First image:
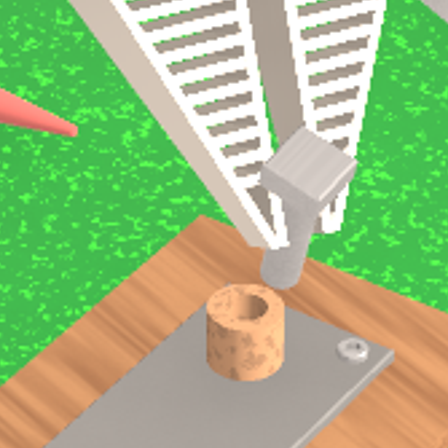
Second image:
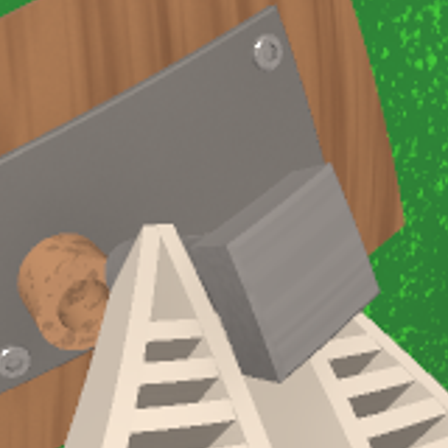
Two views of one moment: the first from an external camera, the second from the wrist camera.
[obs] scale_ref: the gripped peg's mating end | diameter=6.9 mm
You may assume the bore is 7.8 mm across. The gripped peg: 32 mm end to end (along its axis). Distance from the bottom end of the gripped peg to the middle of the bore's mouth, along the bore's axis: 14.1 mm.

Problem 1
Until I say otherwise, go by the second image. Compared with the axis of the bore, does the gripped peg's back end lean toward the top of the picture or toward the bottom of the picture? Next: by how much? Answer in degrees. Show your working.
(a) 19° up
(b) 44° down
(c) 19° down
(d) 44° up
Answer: Tip at (131, 270)
30 mm back along its center line: (300, 271)
If it were straight, that would be at (273, 400)
The difference has a component of 121.0 px toward the top of the picture
At about 12.5 px/mm, that's 121.0 / 12.5 = 9.7 mm
Its back end leans asin(9.7 / 30) = 19° that way, so its tip points toward the bottom of the picture
Final answer: a

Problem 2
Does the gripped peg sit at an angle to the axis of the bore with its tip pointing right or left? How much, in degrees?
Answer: 2° left

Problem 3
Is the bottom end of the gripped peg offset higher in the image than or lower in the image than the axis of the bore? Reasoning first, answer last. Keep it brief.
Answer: Tip at (131, 270), bore at (84, 305)
Gap along the axis ≈ 14.1 mm
Pushed straight in, it lands at (91, 233)
Its miss has a component of 72.8 px toward the top of the picture
Scale that way ≈ 7.06 px/mm
Offset = 72.8 / 7.06 = 10.3 mm
Final answer: higher
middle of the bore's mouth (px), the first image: (245, 307)
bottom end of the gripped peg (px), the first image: (279, 272)
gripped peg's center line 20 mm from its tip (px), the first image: (299, 203)
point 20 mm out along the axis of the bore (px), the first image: (248, 214)
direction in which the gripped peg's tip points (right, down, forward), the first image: [-0.18, 0.60, 0.78]
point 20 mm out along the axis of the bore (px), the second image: (140, 375)
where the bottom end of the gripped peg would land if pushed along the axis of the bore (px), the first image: (277, 337)
